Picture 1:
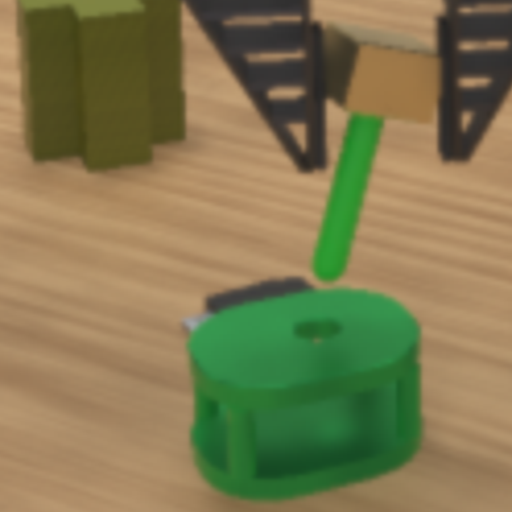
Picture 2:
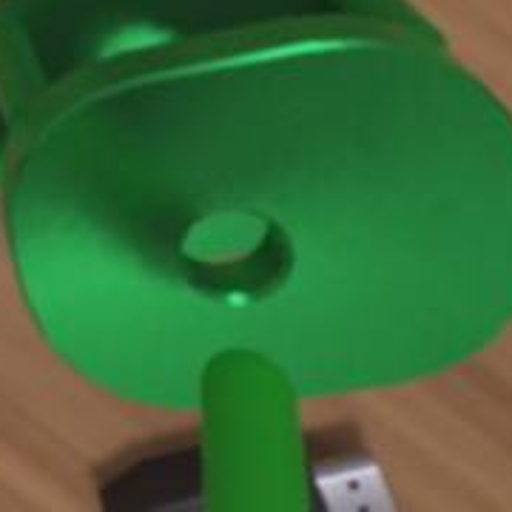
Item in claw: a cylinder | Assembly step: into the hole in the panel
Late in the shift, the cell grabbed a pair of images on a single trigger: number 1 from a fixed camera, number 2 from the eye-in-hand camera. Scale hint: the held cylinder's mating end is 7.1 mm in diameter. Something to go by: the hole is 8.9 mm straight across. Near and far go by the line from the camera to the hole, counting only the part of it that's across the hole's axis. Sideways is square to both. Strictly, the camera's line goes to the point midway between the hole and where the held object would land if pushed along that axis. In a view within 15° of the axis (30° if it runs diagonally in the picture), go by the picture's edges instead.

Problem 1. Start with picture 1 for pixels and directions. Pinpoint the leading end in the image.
[324, 281]
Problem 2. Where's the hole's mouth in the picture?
[317, 327]
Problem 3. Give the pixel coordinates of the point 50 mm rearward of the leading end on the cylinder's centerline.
[387, 38]
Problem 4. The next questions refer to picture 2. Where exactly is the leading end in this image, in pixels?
[245, 360]
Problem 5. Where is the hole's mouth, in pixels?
[235, 257]
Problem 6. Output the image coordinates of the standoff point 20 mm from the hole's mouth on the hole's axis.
[337, 445]
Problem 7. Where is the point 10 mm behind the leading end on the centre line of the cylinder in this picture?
[253, 470]
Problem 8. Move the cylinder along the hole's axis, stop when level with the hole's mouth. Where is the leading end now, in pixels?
[211, 291]
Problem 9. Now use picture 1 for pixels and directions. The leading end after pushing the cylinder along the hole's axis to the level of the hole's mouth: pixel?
[325, 318]
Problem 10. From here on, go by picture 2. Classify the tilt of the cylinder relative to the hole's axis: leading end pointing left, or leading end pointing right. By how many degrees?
Right, 19°
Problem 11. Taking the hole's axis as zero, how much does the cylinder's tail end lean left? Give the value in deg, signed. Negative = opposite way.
19
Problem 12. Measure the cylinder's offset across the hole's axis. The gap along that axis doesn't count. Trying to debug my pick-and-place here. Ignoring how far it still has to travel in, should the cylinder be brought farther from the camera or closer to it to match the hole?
Closer
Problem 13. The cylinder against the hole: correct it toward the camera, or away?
toward the camera
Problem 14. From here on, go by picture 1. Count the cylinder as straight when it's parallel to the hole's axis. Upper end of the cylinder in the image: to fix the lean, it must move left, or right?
left
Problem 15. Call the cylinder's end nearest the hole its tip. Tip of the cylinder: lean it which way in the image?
Right
